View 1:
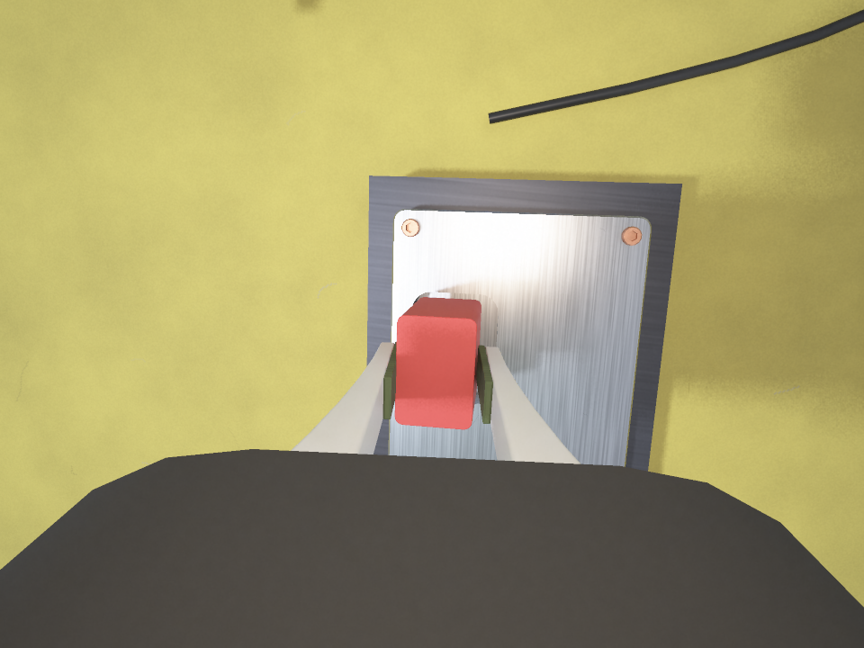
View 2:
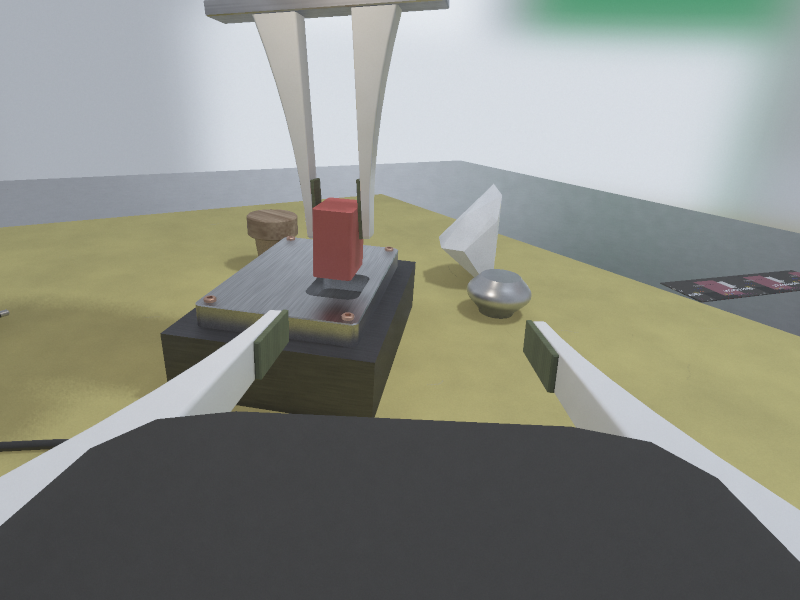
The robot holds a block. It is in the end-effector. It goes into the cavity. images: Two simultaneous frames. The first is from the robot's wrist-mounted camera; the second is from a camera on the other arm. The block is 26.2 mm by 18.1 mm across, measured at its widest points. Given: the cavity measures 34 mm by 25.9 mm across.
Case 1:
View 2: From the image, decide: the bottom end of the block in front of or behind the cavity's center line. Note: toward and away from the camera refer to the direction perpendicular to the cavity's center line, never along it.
In front

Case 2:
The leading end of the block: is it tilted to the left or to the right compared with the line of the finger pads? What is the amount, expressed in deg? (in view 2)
Left, 6°

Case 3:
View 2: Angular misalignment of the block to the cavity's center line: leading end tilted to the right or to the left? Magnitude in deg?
0°

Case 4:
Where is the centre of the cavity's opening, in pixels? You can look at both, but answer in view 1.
(453, 348)

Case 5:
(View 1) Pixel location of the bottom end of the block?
(447, 343)

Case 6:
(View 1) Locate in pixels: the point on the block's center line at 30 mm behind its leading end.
(435, 371)

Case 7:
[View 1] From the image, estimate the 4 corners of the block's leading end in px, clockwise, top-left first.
(417, 296), (481, 299), (477, 389), (415, 385)

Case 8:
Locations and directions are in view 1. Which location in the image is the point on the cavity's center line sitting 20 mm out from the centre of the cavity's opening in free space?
(446, 365)

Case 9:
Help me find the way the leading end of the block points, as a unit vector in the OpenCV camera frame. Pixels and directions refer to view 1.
[0.12, -0.18, 0.98]

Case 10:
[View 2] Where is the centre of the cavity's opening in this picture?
(338, 284)

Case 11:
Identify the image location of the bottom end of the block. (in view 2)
(338, 269)

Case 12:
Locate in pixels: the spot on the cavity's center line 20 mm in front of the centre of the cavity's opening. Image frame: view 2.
(339, 245)

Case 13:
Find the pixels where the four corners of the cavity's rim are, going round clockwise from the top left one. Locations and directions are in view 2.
(323, 270), (371, 276), (356, 301), (302, 294)

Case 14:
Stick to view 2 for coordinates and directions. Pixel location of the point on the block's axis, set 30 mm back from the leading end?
(339, 208)

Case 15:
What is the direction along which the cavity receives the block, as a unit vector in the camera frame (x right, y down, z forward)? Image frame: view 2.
[-0.06, 0.92, 0.40]

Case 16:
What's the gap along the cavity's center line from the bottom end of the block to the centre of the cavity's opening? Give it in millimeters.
9 mm

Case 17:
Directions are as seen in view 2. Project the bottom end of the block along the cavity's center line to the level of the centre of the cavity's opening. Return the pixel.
(338, 287)

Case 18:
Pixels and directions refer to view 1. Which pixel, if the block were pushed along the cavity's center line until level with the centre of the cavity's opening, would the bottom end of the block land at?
(450, 337)

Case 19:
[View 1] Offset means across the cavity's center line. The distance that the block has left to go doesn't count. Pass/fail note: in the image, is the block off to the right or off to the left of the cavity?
Off to the left

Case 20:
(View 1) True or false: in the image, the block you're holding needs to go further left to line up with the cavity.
False
